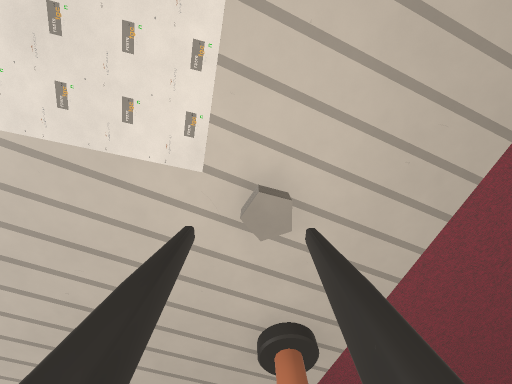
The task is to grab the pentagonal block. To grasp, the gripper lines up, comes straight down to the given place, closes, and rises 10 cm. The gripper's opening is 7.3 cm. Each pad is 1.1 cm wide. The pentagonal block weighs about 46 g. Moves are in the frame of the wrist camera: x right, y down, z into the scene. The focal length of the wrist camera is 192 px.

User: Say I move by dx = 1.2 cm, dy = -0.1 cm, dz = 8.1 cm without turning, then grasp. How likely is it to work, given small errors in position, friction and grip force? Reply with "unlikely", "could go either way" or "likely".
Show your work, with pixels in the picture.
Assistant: Open fingertips: (230, 215) and (297, 217)
Their height above the table: 1.5 cm
Way in: clear.
The fingers overlap it by 1.0 cm from their tips.
Width at the pads: 5.3 cm
Once gripped, the pads press on it head-on.
Weight: about 46 g
Center of mass: (267, 212), 0.5 cm horizontally from the middle of where it's gripped
The pads can hold that.
Answer: likely

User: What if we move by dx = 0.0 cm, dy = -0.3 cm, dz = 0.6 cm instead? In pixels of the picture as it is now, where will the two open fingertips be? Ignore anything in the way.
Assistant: (197, 226) and (303, 228)

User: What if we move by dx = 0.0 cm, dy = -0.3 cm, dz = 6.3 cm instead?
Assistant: (215, 216) and (289, 217)
